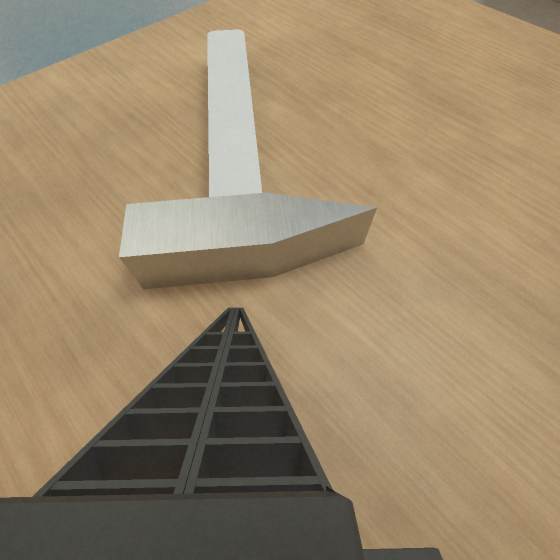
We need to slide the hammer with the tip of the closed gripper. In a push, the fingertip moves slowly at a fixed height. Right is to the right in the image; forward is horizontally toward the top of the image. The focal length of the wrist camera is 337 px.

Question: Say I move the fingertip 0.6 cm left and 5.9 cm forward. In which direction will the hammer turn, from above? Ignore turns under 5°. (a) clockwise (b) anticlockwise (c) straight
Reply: c

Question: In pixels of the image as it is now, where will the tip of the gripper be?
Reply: [232, 208]

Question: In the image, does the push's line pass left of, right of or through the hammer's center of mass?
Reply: Through it
